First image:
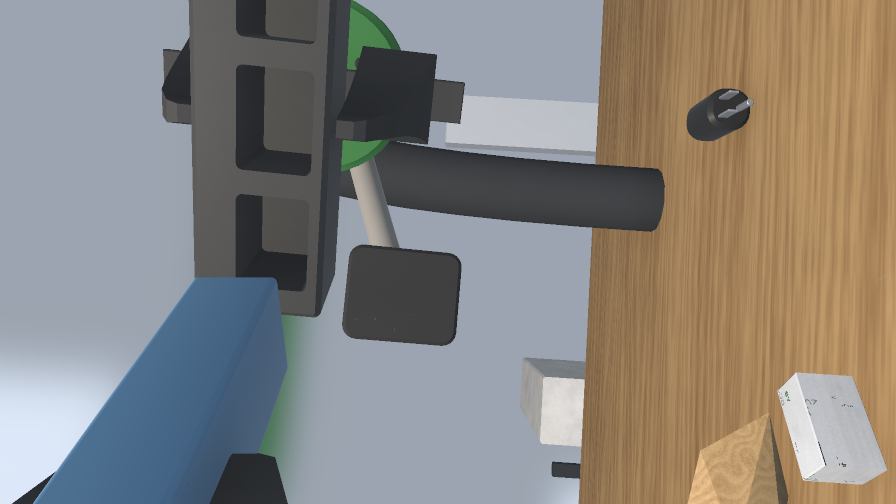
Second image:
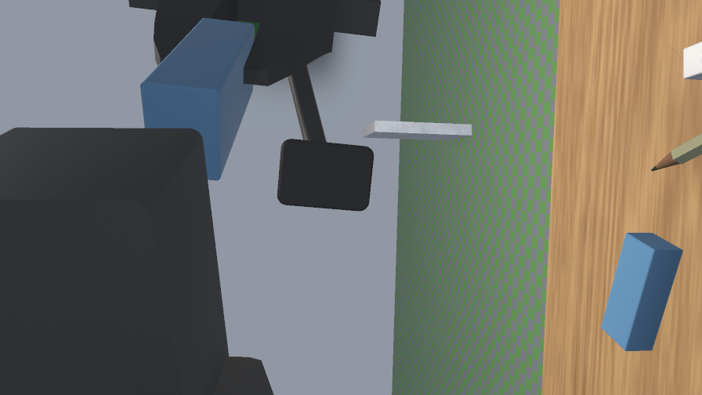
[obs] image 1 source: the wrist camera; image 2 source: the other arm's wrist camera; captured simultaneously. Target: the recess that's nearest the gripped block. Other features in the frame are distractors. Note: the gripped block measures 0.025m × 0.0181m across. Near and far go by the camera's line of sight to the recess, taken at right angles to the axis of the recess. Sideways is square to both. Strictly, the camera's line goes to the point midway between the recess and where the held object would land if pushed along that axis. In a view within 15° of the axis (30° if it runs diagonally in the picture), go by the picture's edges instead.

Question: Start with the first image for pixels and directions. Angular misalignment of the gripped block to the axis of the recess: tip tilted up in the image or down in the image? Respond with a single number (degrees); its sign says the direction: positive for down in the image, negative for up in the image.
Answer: -6.9

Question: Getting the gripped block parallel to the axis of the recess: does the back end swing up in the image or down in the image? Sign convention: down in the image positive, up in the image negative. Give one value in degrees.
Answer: -6.9

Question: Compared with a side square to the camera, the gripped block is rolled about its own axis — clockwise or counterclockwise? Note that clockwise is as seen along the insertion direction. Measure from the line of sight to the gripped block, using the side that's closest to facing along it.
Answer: counterclockwise

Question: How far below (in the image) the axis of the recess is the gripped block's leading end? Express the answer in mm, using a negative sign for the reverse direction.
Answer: 9

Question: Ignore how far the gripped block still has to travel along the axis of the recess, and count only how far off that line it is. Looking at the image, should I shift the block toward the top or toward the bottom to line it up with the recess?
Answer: Shift it toward the top of the image.

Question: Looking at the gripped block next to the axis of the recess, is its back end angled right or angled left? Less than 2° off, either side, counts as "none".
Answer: none

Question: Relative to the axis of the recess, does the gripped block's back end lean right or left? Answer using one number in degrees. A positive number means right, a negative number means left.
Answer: -0.8

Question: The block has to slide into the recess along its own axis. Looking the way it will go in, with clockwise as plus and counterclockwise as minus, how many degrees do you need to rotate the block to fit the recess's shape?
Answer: +6.1°
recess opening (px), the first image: [271, 244]
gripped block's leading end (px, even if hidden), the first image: [242, 324]
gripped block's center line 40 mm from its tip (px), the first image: [178, 453]
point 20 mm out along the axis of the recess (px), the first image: [252, 271]
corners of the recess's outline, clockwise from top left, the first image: [235, 193], [309, 200], [305, 292], [235, 285]
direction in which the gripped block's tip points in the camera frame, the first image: [-0.02, -0.44, 0.90]
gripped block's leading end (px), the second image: [182, 135]
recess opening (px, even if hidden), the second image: [146, 226]
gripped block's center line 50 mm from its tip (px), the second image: [220, 70]
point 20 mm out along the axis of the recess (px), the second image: [175, 185]
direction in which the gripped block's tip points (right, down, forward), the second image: [0.04, 0.54, -0.84]
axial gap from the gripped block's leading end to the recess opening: 29 mm
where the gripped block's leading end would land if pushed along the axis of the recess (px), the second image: [140, 184]
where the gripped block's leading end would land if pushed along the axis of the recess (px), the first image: [272, 277]

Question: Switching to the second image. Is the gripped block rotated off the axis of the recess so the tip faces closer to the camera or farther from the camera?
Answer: farther

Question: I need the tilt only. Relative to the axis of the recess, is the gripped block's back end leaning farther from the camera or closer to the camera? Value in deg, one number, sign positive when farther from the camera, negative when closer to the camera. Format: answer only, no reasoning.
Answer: -5.3

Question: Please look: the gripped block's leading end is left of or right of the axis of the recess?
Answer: left
